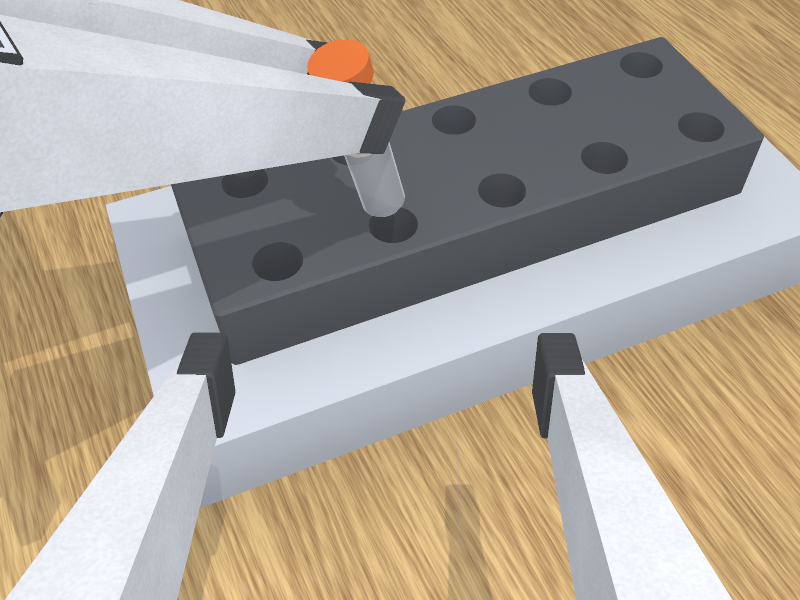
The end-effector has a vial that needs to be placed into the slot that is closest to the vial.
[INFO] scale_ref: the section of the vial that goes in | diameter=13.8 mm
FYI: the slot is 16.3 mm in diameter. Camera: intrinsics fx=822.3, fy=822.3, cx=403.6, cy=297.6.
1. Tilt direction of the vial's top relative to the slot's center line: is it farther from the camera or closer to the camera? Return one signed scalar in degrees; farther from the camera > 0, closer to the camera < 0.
-4
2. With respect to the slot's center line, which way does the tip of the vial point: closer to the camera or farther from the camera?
Farther
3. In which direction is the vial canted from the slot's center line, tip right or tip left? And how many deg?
10° right
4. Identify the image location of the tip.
(384, 201)
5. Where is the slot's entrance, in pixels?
(393, 224)
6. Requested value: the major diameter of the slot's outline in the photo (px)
49
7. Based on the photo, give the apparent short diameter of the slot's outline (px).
36
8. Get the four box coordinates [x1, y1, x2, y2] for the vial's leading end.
[365, 186, 403, 217]
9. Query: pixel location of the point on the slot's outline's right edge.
(417, 223)
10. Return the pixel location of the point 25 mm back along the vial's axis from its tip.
(366, 147)
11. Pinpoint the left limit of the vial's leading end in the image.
(365, 205)
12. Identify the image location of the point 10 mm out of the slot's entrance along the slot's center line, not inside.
(392, 203)
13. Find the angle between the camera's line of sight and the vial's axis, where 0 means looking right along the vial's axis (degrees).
42
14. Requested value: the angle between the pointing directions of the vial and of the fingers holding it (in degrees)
51
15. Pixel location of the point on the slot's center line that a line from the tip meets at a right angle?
(391, 200)
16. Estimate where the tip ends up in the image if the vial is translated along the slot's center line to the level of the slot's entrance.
(385, 226)
